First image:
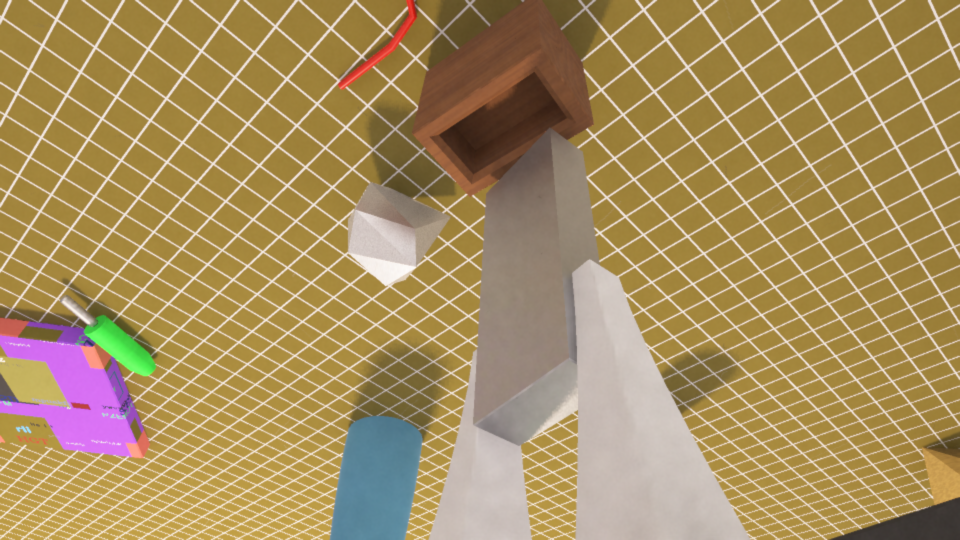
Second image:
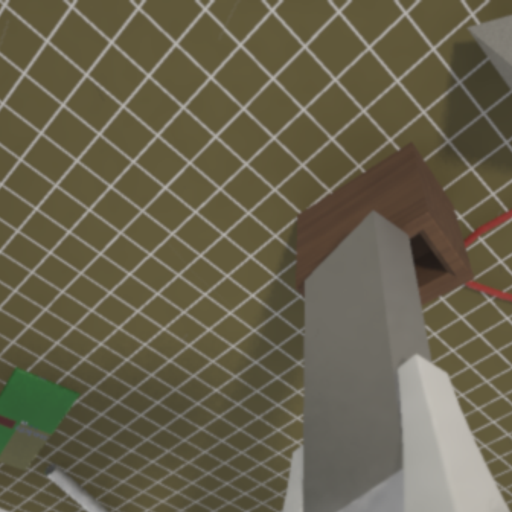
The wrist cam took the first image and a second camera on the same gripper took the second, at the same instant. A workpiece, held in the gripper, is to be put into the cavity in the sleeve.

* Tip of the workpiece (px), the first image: [532, 172]
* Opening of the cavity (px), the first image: [501, 129]
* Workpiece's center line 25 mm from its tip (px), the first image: [535, 232]
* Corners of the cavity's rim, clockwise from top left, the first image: [437, 138], [534, 74], [567, 121], [473, 177]
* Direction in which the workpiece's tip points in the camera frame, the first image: [0.04, -0.69, 0.73]
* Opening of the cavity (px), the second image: [384, 284]
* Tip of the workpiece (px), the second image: [354, 257]
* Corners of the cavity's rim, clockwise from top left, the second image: [321, 292], [420, 236], [449, 276], [352, 326]
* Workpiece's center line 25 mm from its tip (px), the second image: [360, 324]
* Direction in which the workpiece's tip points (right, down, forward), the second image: [0.01, -0.71, 0.70]
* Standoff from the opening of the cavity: 3 mm
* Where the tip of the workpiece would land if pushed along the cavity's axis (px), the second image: [354, 250]
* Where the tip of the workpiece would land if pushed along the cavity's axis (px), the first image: [532, 166]
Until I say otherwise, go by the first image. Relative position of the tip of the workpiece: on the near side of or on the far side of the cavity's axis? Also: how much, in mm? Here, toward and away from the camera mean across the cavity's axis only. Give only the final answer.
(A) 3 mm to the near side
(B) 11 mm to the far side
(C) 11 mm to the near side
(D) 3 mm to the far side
B
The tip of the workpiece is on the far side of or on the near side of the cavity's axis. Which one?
Far side
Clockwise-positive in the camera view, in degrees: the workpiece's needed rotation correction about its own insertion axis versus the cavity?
16°
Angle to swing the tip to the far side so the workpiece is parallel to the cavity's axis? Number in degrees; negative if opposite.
0
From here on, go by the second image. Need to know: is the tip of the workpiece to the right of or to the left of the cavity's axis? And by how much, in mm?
7 mm left
